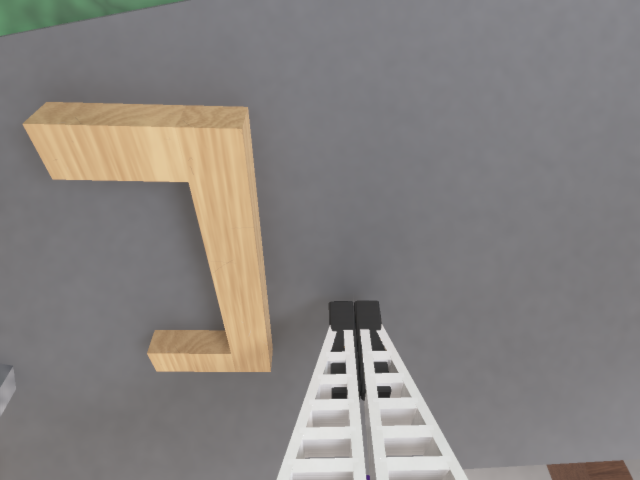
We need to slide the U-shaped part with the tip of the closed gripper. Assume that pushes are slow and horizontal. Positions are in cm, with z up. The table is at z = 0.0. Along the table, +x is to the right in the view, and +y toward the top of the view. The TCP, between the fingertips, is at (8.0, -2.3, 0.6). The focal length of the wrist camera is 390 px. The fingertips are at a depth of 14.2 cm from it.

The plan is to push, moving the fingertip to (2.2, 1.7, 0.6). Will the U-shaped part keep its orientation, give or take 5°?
No

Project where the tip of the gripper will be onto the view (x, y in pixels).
(162, 226)

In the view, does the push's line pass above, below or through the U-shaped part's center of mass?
Above it
